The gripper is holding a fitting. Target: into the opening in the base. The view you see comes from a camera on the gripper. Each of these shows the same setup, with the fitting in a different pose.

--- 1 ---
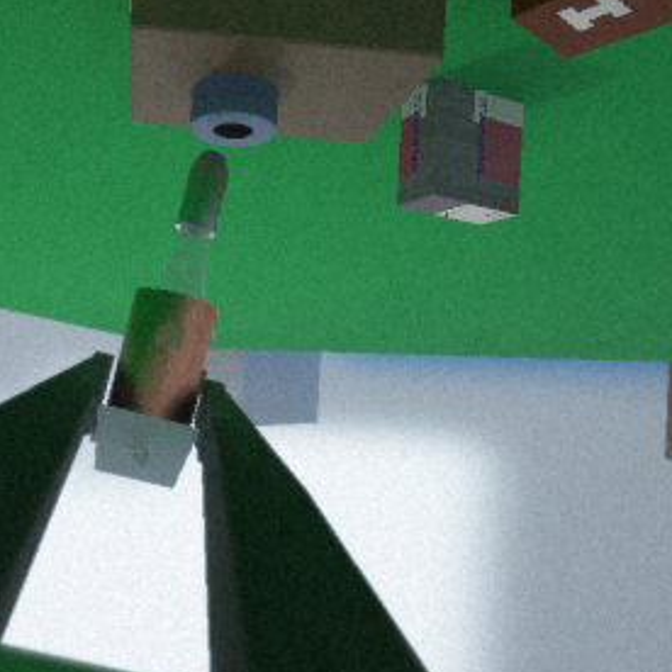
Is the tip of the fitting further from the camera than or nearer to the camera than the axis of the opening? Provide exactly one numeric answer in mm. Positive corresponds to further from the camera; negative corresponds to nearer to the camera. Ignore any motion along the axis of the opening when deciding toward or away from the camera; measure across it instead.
-1.5
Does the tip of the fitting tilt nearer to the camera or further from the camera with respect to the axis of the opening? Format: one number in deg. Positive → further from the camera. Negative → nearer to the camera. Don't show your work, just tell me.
3
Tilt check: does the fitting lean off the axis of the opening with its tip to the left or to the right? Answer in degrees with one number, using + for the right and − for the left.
10
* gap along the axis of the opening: 6.9 mm

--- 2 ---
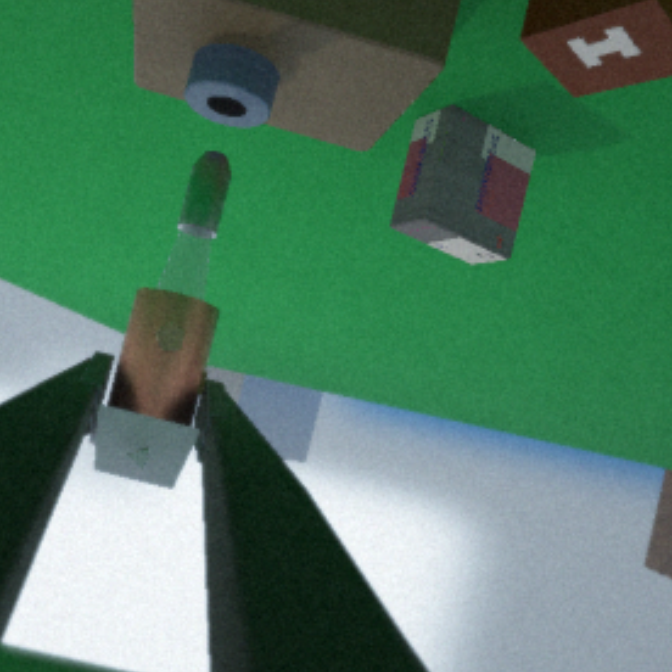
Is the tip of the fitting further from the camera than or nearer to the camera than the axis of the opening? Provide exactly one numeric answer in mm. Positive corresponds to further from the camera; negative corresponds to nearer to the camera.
2.1
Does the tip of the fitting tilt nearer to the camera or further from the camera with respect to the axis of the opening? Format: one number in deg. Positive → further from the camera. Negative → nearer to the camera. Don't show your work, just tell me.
1
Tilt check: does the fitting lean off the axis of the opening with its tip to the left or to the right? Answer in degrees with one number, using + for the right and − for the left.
0
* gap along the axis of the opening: 11.5 mm

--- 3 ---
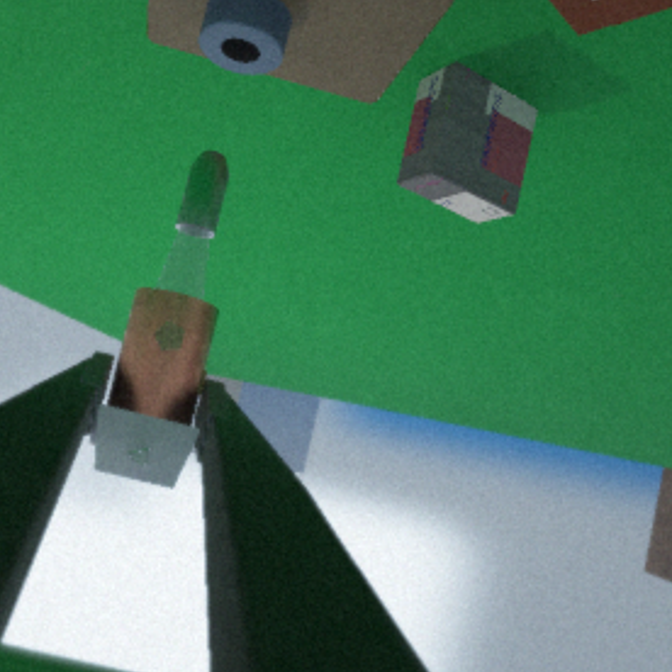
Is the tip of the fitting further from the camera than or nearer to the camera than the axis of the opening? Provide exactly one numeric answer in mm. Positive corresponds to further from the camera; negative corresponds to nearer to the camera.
0.0
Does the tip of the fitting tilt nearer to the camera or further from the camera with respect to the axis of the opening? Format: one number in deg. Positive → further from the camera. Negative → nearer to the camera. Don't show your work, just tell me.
0
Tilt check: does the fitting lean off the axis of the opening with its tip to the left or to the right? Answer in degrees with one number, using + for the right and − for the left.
0
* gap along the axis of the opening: 27.4 mm

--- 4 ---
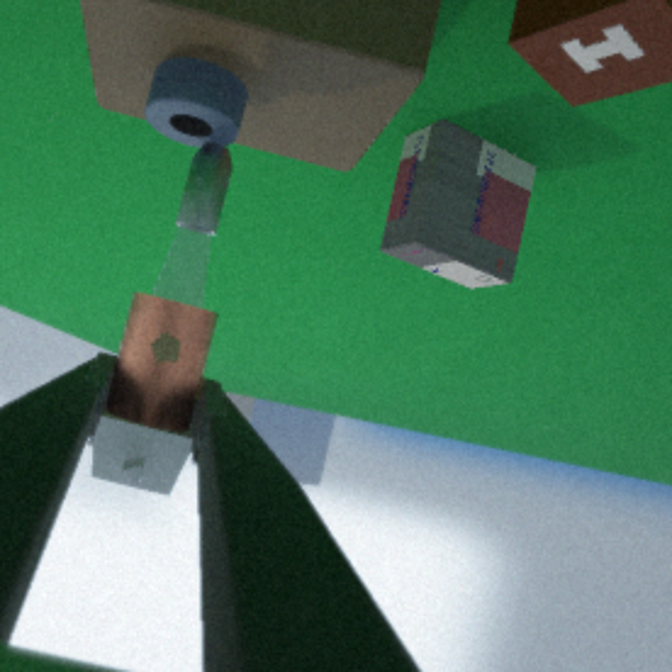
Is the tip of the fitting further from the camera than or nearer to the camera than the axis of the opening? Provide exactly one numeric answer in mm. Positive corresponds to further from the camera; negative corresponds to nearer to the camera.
5.6
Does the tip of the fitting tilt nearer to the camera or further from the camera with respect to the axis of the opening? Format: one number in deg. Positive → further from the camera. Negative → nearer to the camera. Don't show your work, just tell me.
-9
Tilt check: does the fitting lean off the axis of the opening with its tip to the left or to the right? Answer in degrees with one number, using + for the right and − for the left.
0
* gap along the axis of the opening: 0.6 mm

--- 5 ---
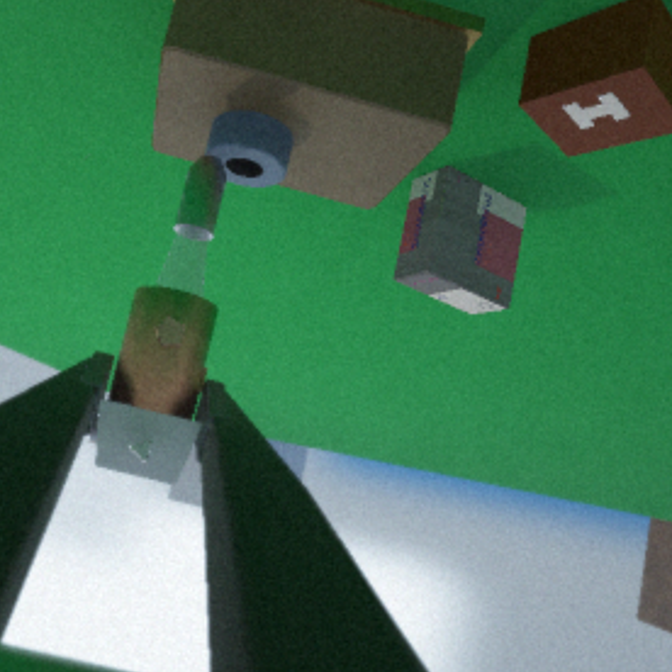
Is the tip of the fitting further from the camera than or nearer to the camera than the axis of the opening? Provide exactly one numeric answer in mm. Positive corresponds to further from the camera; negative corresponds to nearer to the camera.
-3.5
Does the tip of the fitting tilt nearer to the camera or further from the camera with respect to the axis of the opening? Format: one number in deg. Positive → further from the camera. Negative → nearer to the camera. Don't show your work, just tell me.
0
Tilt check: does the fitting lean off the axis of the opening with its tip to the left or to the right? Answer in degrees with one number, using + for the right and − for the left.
0
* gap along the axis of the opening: 2.1 mm

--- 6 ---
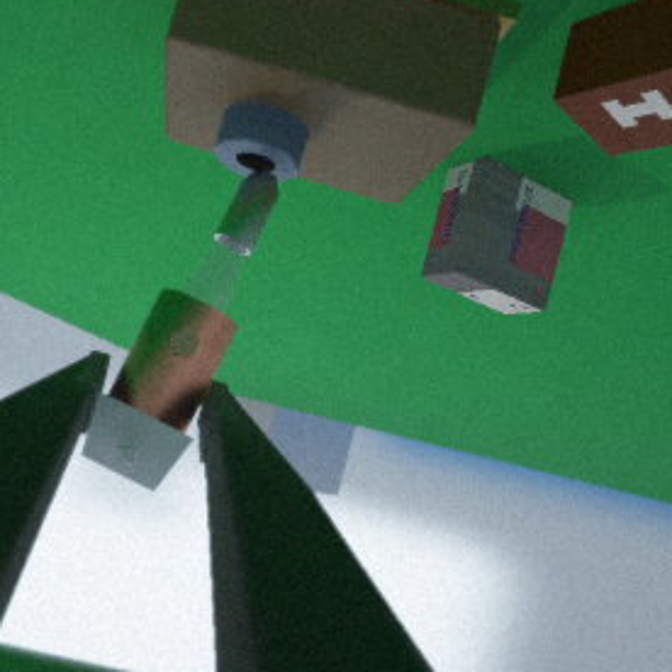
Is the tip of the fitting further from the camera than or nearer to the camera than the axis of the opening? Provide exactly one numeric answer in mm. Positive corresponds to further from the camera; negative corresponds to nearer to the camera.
1.0
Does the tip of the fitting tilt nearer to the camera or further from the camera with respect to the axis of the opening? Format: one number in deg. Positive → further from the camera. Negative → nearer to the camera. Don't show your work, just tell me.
1
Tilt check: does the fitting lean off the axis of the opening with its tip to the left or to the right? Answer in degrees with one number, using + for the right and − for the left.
11
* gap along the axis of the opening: 2.1 mm
